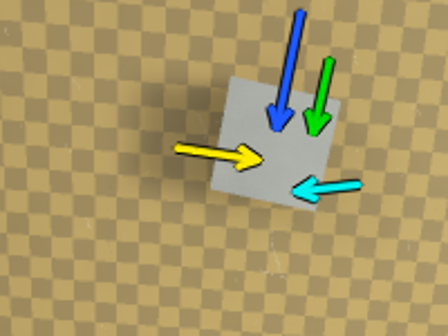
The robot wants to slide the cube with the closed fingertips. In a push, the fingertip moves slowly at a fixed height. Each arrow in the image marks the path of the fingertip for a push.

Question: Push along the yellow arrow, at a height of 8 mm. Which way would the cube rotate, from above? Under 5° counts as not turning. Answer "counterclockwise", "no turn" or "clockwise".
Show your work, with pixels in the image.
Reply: The push goes from (177, 148) to (257, 160).
In the image, it goes mostly right.
The center of mass is at (272, 144).
The push's line passes below the center of mass.
Pushing right, below the center of mass, turns it counterclockwise.
Answer: counterclockwise
